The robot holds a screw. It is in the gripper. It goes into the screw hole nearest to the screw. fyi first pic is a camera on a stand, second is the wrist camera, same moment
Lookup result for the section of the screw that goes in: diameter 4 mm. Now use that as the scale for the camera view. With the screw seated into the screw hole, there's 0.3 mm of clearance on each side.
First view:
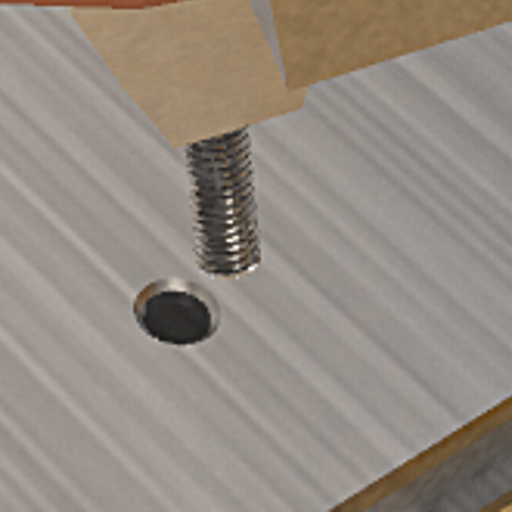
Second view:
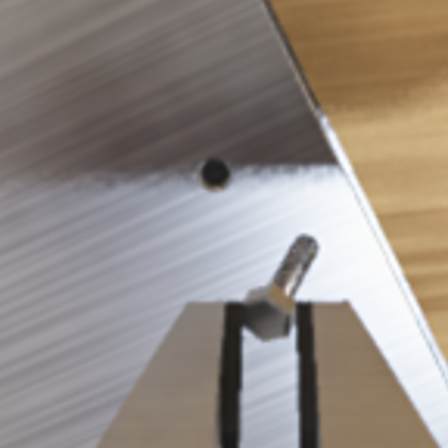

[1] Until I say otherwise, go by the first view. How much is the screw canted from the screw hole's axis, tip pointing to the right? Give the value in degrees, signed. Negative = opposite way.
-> 12
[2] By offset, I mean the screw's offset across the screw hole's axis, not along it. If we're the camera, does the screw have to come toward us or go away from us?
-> away from us
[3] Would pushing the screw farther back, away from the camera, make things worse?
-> No
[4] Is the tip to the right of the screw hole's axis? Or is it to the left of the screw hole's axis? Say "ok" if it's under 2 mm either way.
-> Right
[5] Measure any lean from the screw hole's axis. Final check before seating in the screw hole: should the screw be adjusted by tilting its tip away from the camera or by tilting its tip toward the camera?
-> It should be adjusted by tilting its tip 16° away from the camera.
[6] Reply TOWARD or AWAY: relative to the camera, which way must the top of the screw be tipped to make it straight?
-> TOWARD
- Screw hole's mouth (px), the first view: [177, 311]
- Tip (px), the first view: [228, 262]
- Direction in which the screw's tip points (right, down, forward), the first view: [0.13, 0.91, 0.39]
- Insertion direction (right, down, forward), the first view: [-0.03, 0.76, 0.65]
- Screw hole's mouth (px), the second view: [214, 174]
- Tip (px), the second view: [307, 245]
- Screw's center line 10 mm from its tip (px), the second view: [285, 283]
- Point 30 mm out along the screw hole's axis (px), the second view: [207, 262]
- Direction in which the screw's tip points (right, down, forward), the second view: [0.30, -0.40, 0.87]
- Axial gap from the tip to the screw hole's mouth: 20.3 mm
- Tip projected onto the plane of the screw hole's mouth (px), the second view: [300, 188]
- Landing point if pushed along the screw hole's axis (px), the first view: [196, 473]
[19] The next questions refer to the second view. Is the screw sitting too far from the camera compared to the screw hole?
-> Yes
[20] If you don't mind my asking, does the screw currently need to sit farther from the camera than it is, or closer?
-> closer
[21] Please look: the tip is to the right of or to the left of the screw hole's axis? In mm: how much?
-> 13.3 mm right
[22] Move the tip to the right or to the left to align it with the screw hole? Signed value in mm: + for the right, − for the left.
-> -13.3
